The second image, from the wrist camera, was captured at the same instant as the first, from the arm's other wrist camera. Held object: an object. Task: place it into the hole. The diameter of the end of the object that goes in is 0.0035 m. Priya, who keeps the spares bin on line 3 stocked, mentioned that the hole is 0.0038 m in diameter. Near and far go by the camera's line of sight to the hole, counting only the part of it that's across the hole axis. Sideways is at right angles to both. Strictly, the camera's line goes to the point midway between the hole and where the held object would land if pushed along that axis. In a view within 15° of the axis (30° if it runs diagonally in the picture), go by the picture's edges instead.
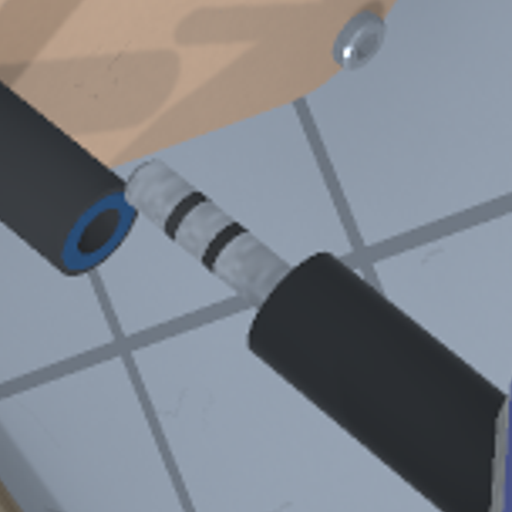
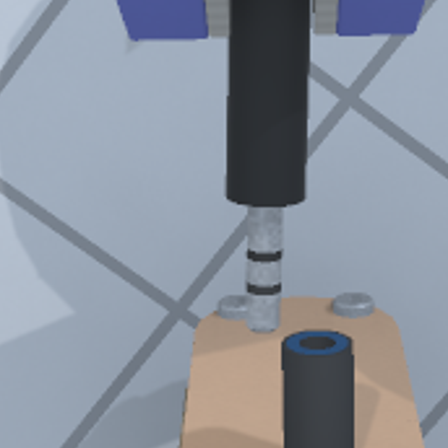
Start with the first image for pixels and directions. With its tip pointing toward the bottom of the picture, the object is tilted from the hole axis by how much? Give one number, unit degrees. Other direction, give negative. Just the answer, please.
-1
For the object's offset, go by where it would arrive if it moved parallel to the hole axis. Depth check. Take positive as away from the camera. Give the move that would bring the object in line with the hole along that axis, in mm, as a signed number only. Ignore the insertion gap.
+3.3
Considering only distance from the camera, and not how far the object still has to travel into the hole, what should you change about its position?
Move it farther from the camera
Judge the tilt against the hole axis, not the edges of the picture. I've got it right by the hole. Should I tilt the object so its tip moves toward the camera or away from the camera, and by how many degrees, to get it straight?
Tip away from the camera, 3°
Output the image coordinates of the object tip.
x=139, y=176
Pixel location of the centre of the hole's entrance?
x=98, y=231
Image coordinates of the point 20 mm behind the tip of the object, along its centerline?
x=360, y=358
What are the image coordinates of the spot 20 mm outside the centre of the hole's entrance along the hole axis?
x=310, y=406
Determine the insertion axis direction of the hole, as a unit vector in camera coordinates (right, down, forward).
[-0.77, -0.52, 0.37]
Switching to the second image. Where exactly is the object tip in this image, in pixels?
x=262, y=329
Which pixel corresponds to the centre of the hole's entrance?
x=317, y=343
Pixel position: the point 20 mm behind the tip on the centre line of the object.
x=266, y=138
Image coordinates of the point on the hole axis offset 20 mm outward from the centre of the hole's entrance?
x=314, y=154
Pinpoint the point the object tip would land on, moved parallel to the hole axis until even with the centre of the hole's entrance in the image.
x=263, y=342
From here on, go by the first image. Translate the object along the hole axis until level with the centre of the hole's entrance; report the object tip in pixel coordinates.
x=124, y=164
